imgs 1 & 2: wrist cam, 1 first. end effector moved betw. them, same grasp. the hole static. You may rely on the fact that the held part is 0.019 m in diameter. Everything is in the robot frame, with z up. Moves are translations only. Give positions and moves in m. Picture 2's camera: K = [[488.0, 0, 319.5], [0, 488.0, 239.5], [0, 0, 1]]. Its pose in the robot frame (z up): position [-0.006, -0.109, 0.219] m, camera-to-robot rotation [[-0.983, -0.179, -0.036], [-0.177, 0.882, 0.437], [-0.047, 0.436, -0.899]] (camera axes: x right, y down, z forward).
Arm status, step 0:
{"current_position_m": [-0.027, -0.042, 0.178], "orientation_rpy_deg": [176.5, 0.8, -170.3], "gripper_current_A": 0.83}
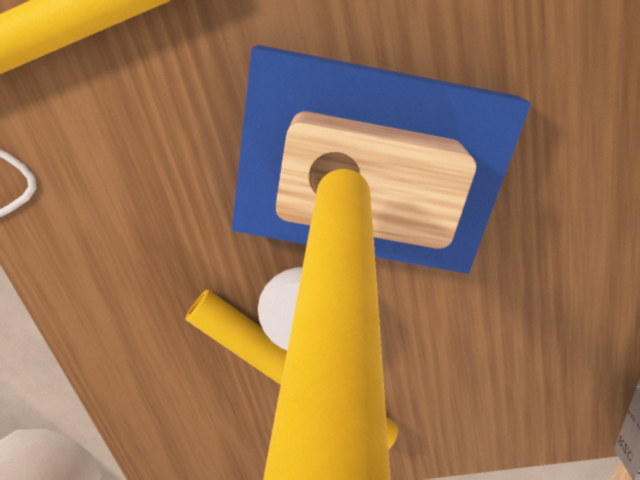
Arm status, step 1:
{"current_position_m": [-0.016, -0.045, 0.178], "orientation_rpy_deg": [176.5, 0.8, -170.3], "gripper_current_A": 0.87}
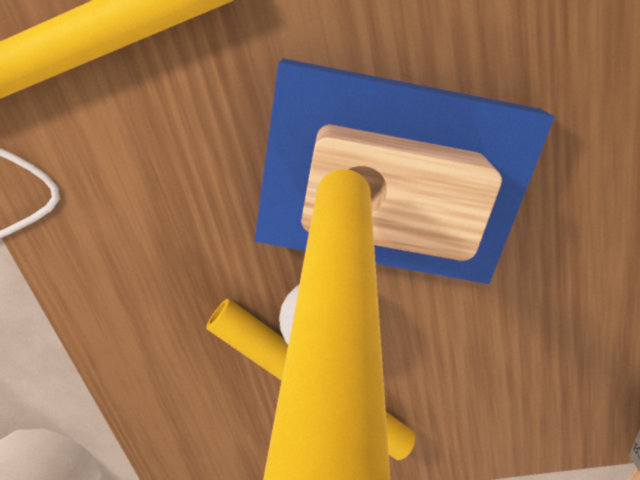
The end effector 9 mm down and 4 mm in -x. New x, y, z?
[-0.020, -0.045, 0.169]
